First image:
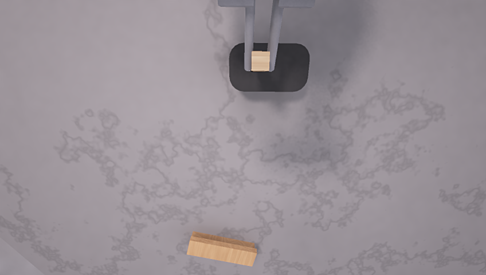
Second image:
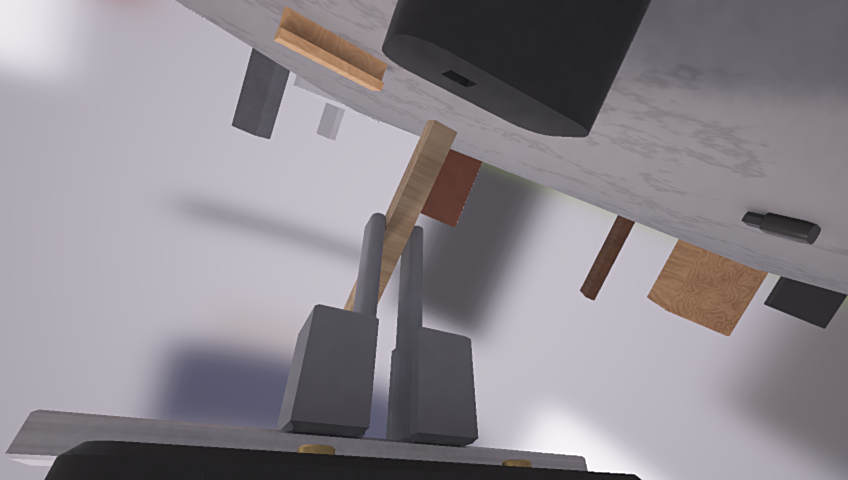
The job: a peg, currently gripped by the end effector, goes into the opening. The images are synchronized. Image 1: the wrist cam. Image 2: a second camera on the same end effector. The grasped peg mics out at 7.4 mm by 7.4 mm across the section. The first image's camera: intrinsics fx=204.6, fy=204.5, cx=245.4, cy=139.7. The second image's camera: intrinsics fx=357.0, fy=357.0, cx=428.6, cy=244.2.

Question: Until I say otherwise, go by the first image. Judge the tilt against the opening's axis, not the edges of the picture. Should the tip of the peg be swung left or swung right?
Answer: It should be swung left.
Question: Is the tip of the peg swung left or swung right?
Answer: It's swung right.
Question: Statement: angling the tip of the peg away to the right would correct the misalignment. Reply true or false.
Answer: false
